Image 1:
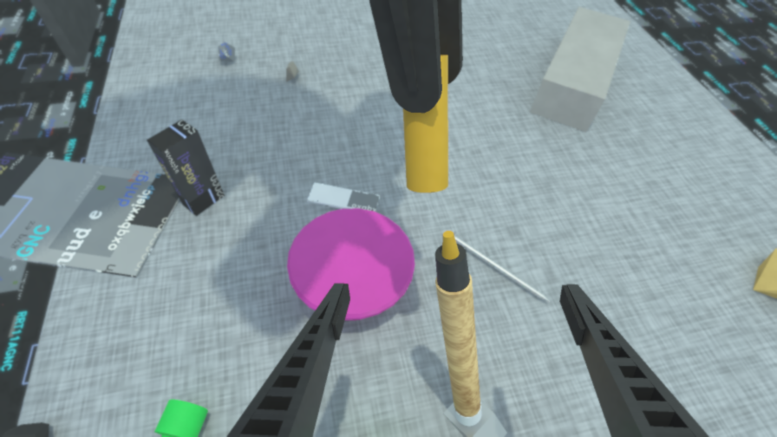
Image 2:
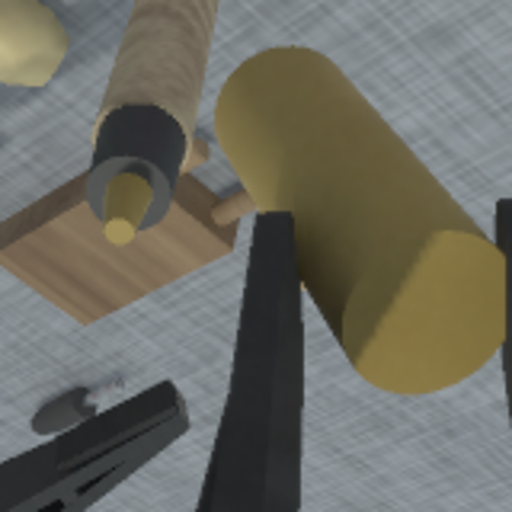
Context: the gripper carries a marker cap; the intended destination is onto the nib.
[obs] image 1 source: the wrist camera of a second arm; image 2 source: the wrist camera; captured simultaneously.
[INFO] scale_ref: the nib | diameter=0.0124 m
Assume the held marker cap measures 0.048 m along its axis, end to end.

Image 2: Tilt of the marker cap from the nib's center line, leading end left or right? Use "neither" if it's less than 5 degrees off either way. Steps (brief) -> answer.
Leading end at (282, 111)
30 mm back along its center line: (366, 226)
If it were straight, that would be at (273, 247)
The difference has a component of 87.5 px right
At about 10.23 px/mm, that's 87.5 / 10.23 = 8.6 mm
Its rear end leans asin(8.6 / 30) = 17° that way, so its leading end points left
Answer: left

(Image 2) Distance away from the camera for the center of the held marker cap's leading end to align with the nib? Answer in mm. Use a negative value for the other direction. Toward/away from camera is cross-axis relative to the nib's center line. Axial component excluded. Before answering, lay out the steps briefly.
Image 2: leading end at (282, 111), nib at (119, 231)
Image 1: leading end at (427, 186), nib at (448, 234)
Let g be the gap along the axis, d the offset away from image 2's camera, and s the offset to the right in image 2
s ≈ 16.9 mm
In image 2 it looks -17.9 mm out along the axis: 0.53 g + 0.85 d - 0.08 s = -17.9
In image 1 it looks 19.6 mm out along the axis: 0.74 g - 0.42 d + 0.52 s = 19.6
Solving: g = 2.6 mm, d = -21.1 mm
Answer: 21.1

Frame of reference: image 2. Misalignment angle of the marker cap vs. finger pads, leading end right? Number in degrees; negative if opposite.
-18

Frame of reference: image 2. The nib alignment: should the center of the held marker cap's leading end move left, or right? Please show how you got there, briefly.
Leading end at (282, 111), nib at (119, 231)
Gap along the axis ≈ 2.6 mm
Pushed straight on, it lands at (283, 102)
Its miss has a component of 140.3 px right
Scale that way ≈ 8.32 px/mm
Offset = 140.3 / 8.32 = 16.9 mm
Answer: left

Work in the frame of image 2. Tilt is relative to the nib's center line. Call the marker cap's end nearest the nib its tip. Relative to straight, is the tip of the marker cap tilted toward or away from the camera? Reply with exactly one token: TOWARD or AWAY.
AWAY
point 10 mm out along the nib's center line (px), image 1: (445, 211)
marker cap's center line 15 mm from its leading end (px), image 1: (426, 148)
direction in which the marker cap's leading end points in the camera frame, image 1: [0.06, 0.92, 0.39]
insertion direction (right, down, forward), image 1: [0.17, 0.76, 0.62]
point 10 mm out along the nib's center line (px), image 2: (108, 275)
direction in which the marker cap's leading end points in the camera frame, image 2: [-0.33, -0.44, 0.84]
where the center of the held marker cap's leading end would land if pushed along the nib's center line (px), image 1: (428, 191)
